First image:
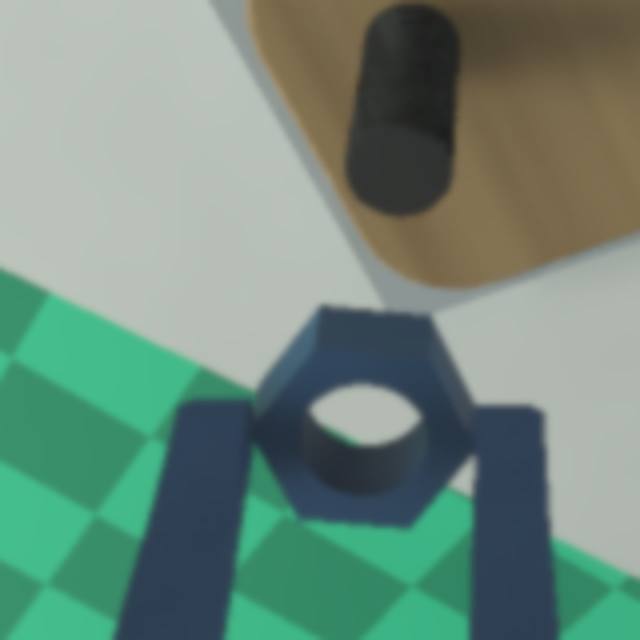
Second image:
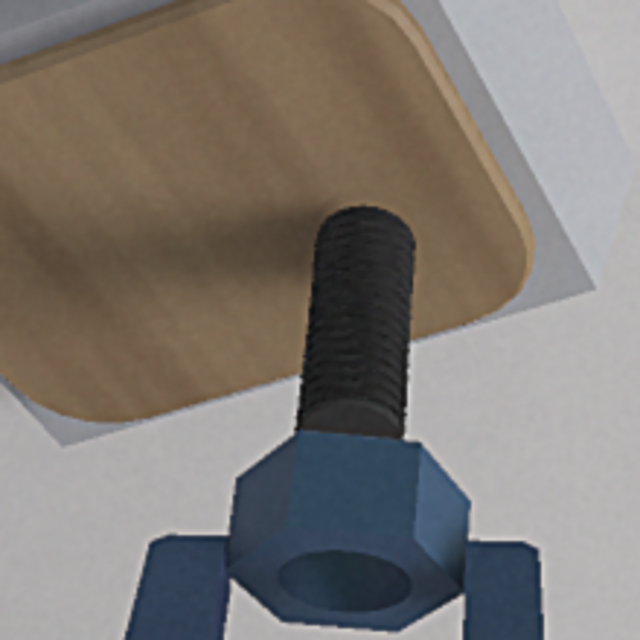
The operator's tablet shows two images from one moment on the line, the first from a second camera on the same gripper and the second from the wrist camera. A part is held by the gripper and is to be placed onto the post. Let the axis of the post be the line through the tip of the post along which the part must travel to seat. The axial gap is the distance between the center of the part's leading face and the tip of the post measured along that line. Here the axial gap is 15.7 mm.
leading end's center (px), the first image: (367, 391)
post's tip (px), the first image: (398, 173)
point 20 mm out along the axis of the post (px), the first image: (383, 300)
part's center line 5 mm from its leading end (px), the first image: (365, 420)
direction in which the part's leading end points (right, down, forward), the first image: [-0.07, -0.42, 0.91]
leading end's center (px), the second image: (354, 486)
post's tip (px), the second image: (349, 438)
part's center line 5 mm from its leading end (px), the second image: (349, 542)
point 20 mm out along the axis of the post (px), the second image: (334, 621)
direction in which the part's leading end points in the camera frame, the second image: [0.02, -0.84, 0.54]
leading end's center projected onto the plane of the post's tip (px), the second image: (366, 342)
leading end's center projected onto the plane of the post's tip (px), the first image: (379, 288)

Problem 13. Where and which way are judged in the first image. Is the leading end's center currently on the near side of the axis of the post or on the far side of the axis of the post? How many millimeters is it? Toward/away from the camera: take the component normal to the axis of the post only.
12.6 mm to the far side

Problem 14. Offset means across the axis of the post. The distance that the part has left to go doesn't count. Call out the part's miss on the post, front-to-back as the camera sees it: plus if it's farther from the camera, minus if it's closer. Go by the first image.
+12.6 mm

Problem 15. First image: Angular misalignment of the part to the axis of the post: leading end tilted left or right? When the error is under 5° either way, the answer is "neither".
neither

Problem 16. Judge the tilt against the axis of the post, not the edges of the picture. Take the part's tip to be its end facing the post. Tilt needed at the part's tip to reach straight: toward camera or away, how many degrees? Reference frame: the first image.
Toward, 9°

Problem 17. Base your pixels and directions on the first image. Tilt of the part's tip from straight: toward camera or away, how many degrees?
Away, 9°

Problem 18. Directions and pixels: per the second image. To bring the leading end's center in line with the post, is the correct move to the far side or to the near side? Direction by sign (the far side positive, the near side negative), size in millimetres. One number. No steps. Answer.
12.6
